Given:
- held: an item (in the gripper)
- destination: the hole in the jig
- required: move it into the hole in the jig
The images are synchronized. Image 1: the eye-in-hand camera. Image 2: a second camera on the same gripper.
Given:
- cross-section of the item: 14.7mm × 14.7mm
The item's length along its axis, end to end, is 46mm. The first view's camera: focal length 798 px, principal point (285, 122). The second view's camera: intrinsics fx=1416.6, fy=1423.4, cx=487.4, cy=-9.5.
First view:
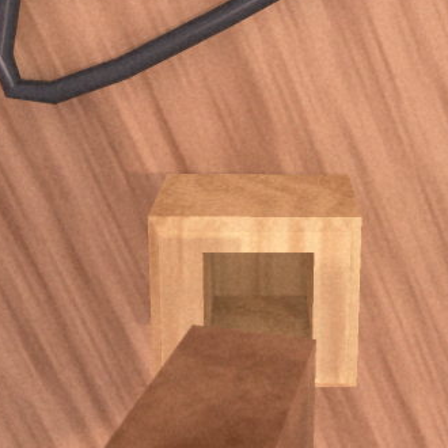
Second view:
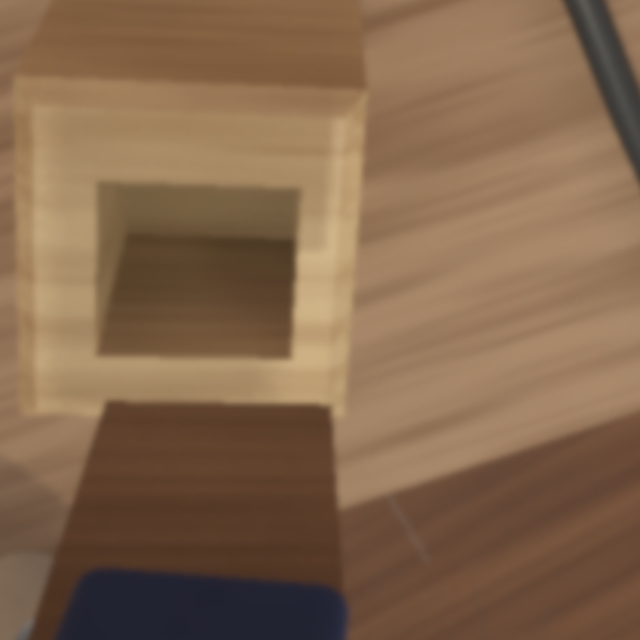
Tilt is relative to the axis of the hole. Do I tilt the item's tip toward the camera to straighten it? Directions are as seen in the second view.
Yes.
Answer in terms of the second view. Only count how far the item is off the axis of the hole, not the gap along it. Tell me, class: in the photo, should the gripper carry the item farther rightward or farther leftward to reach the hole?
It should carry it farther leftward.
